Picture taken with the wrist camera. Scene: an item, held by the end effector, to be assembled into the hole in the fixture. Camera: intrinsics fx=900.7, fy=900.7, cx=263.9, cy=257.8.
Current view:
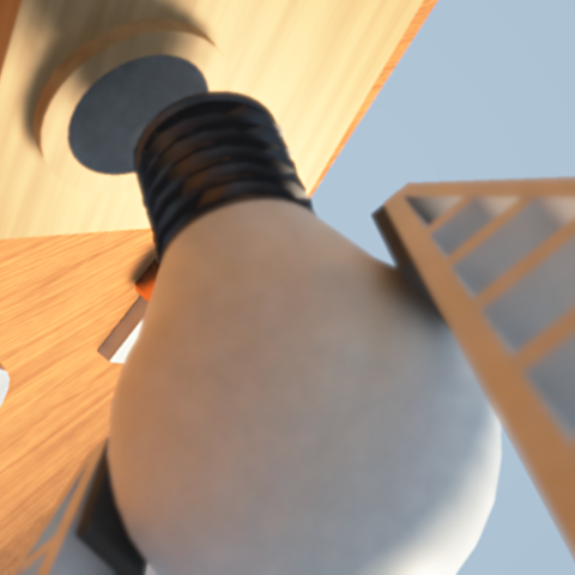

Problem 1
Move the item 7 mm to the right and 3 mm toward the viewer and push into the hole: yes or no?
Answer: No. That move goes the wrong way. Tilt the item's tail end 11.5 degrees to the right and 8.9 degrees away from the viewer, pivoting on its leading end. Shift the item 7 mm to the left and 3 mm toward the viewer. Then guide it straight in.

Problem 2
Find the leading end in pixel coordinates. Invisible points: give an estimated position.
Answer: (207, 147)

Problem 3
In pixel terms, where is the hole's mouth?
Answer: (140, 118)

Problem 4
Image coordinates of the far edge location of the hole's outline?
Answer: (168, 157)

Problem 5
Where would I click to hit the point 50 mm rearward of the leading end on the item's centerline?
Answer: (288, 393)

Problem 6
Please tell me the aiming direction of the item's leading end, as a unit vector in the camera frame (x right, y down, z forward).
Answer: [-0.26, -0.74, 0.62]

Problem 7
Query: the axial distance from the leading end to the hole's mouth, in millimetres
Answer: 11 mm

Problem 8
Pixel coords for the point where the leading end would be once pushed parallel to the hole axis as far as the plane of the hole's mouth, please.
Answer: (178, 104)

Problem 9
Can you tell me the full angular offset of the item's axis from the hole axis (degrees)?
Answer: 14.5 degrees
